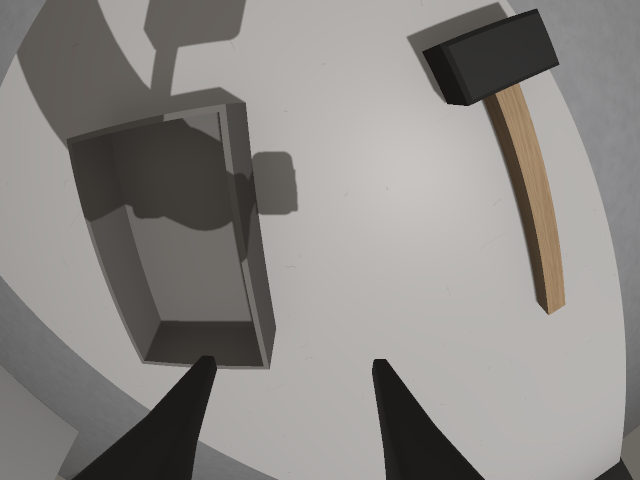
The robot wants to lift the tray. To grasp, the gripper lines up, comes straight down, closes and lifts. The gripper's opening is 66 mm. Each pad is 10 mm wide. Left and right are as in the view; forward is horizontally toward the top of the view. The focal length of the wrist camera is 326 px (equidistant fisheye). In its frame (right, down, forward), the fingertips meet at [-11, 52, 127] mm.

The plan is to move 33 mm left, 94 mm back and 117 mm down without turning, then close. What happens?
A finger hits the tray on the way in.
